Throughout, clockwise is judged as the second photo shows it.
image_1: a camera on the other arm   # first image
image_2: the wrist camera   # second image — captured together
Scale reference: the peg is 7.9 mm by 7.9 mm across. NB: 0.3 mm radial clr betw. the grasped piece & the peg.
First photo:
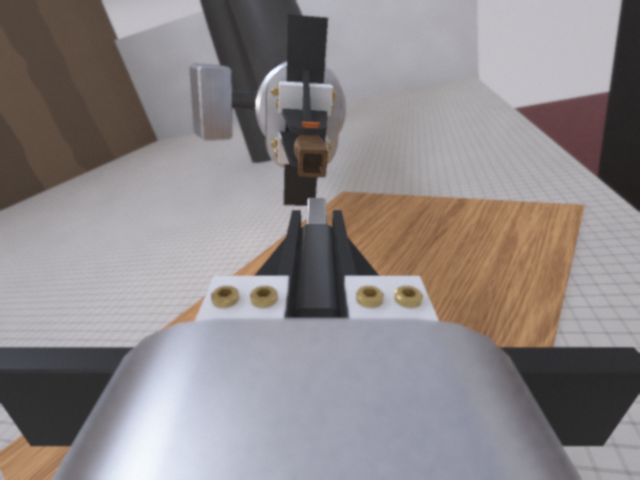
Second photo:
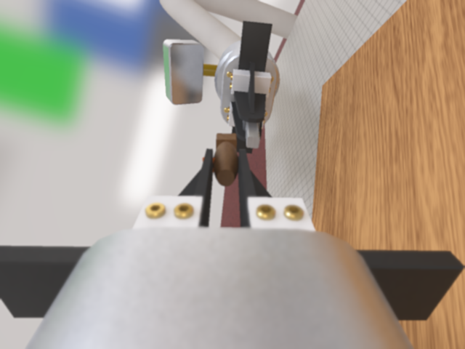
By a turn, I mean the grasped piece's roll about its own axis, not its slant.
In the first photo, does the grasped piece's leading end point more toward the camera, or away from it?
Toward
